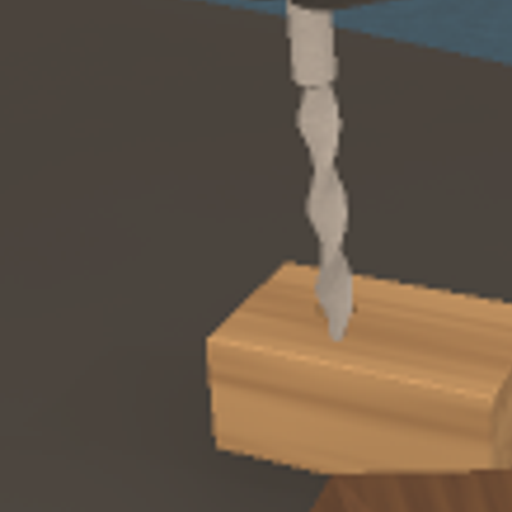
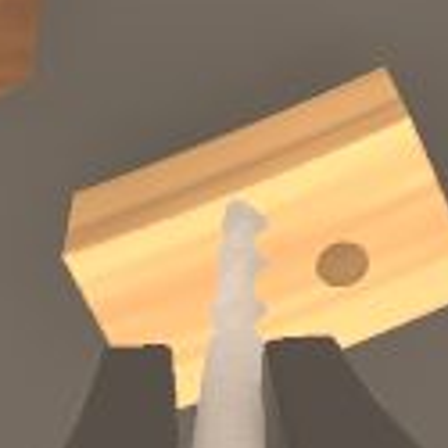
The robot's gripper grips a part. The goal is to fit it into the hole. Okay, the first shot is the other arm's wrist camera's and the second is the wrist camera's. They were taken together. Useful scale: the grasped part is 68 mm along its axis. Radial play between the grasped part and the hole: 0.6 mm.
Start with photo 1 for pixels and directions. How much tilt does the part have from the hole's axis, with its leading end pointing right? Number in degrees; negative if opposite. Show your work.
Leading end at [338, 329]
30 mm back along its center line: [320, 134]
If it were straight, that would be at [331, 118]
The difference has a component of 11.8 px left
At about 8.09 px/mm, that's 11.8 / 8.09 = 1.5 mm
Its tail end leans asin(1.5 / 30) = 3° that way, so its leading end points right
Answer: 3
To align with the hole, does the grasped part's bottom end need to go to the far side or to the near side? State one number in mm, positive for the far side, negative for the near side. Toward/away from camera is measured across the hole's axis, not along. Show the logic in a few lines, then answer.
Photo 1: leading end at [338, 329], hole at [334, 309]
Photo 2: leading end at [246, 215], hole at [342, 264]
Let g be the gap along the axis, d the offset away from photo 1's camera, and s the offset to the right in photo 1
s ≈ 0.4 mm
In photo 1 it looks -2.7 mm out along the axis: 0.88 g + 0.48 d = -2.7
In photo 2 it looks -8.7 mm across the axis (right is positive): 0.55 d - 0.83 s = -8.7
Solving: g = 5.2 mm, d = -15.2 mm
Answer: 15.2
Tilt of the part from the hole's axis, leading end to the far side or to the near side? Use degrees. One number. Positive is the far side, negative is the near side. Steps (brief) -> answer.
Leading end at [338, 329]
30 mm back along its center line: [320, 134]
If it were straight, that would be at [331, 118]
The difference has a component of 12.5 px to the near side
At about 2.9 px/mm, that's 12.5 / 2.9 = 4.3 mm
Its tail end leans asin(4.3 / 30) = 8° that way, so its leading end points to the far side
Answer: 8
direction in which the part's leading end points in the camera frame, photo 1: [0.05, 0.77, 0.63]
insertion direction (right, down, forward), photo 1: [0.01, 0.86, 0.51]
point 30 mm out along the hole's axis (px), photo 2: [380, 402]
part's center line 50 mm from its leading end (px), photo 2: [231, 417]
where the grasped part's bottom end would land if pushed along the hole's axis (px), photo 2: [243, 195]
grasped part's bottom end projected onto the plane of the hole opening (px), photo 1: [339, 362]
